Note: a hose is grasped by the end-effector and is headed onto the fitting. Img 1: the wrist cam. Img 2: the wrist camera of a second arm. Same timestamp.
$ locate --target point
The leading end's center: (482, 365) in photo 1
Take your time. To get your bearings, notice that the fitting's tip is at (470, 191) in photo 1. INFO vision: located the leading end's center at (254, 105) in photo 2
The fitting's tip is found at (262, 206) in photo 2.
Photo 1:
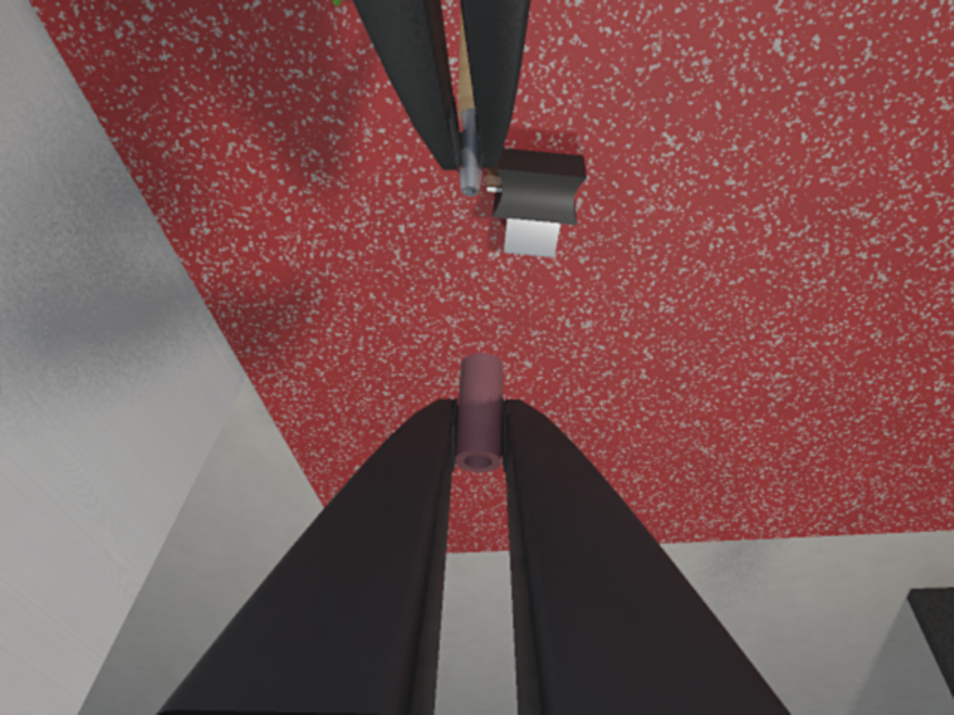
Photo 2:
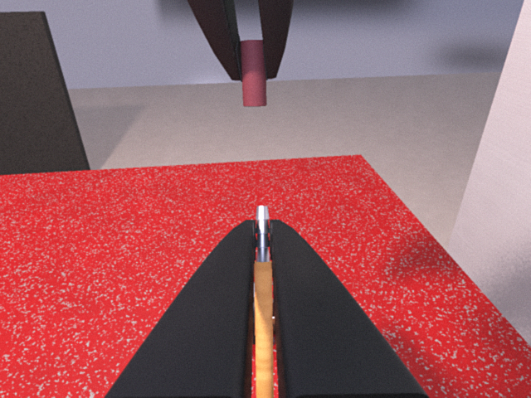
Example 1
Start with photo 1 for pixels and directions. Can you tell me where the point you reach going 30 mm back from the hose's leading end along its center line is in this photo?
(478, 459)

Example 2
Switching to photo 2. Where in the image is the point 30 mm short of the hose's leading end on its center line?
(252, 42)

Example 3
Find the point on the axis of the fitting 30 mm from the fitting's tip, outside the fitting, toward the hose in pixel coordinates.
(261, 144)

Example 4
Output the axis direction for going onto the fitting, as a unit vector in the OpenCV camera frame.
[0.01, 1.00, -0.01]

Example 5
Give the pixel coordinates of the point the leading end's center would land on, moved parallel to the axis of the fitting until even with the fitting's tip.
(256, 206)

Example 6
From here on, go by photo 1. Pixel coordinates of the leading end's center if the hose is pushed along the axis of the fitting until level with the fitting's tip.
(483, 206)

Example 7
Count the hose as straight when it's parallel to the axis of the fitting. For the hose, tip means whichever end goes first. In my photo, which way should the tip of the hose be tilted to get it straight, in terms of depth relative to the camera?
Toward the camera

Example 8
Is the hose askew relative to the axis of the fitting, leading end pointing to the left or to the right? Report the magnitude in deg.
right, 2°

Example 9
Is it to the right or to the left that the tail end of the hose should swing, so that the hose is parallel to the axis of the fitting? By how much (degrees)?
right, 2°

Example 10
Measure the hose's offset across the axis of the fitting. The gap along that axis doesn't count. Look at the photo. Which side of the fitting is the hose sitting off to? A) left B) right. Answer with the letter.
B

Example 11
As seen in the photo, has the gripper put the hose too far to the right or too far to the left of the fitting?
It has put it too far to the right.

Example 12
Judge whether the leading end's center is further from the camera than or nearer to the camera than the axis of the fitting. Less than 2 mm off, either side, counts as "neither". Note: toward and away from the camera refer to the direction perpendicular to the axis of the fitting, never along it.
further

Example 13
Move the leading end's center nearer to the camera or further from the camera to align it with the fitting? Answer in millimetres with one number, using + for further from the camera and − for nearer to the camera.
-8

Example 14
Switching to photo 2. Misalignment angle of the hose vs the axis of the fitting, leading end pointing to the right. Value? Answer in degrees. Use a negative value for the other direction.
1

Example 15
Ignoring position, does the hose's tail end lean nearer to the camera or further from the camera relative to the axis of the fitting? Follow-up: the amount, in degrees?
nearer, 18°
